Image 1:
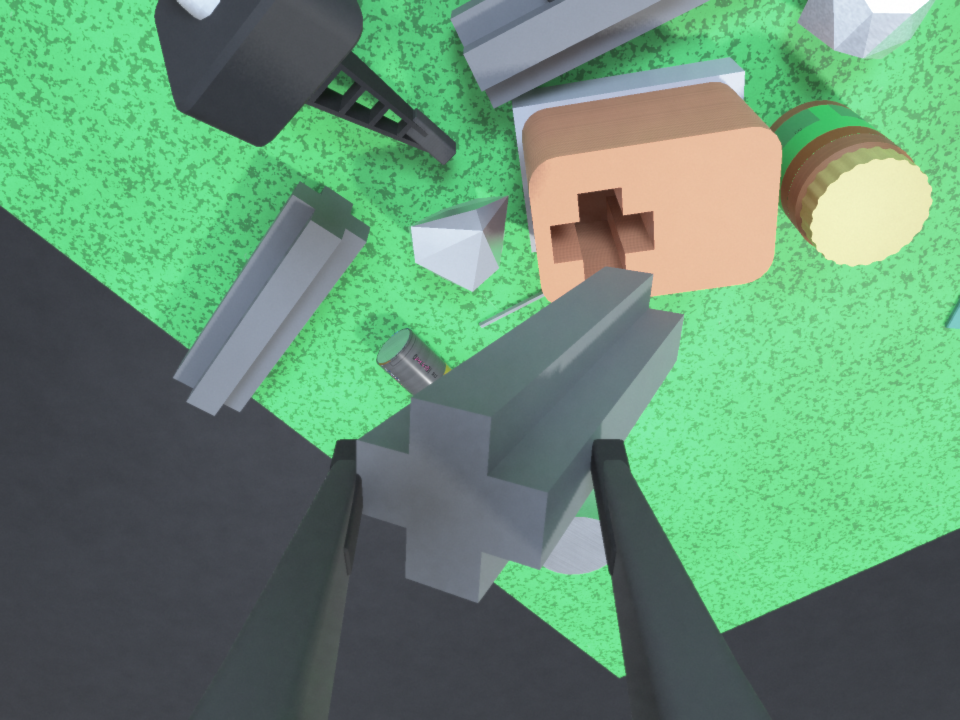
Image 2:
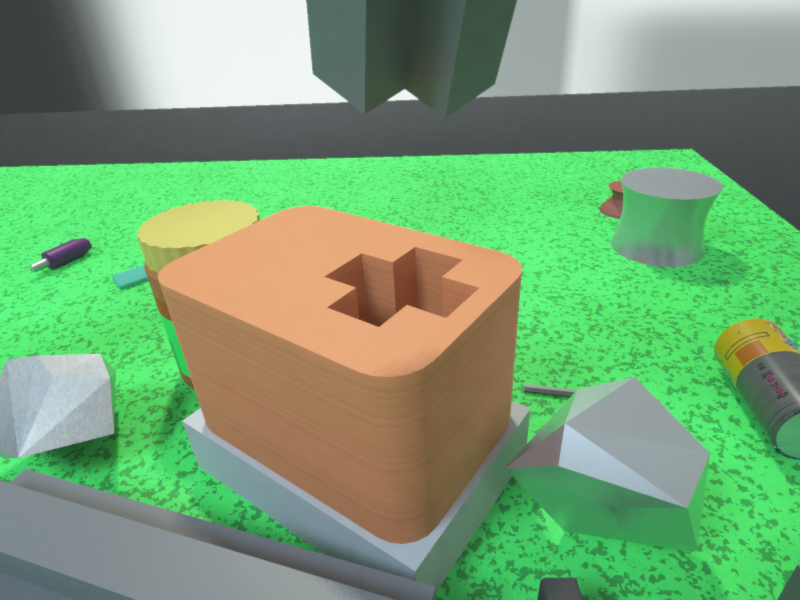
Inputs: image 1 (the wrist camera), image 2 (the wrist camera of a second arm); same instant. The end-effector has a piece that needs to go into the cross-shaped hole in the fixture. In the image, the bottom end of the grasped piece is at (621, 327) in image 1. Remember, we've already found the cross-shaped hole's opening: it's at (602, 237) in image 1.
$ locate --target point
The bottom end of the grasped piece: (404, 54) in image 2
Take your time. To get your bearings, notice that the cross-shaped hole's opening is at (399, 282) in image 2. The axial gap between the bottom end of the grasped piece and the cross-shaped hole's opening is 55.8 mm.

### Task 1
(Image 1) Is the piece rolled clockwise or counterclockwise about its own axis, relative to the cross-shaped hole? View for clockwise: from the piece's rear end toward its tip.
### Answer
clockwise
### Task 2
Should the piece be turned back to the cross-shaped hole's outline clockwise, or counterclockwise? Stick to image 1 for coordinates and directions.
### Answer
counterclockwise
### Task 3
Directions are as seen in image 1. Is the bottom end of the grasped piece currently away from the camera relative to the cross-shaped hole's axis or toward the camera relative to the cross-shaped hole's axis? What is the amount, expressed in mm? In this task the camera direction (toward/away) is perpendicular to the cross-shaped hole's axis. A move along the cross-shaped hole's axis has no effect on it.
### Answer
4.5 mm away
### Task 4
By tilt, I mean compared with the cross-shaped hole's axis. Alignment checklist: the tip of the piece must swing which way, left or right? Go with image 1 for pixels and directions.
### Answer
left
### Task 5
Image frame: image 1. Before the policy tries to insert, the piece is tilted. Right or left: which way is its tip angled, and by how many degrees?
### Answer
Right, 18 degrees
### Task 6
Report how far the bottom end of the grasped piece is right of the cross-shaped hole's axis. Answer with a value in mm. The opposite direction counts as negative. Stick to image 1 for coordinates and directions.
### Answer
-2.3
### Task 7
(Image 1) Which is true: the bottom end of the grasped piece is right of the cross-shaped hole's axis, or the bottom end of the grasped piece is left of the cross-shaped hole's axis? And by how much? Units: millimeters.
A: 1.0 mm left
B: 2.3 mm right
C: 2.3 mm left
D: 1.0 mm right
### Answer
C
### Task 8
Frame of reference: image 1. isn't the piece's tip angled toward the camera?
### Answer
no
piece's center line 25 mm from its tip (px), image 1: (601, 347)
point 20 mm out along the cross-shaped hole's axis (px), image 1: (609, 262)
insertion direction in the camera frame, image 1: [0.00, -0.58, 0.81]
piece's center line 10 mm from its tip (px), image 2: (408, 10)
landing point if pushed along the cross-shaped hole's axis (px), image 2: (413, 275)
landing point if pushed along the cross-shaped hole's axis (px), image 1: (599, 249)
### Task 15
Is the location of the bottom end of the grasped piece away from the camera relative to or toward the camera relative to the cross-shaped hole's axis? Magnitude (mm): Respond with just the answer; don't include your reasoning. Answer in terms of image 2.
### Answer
3.1 mm away
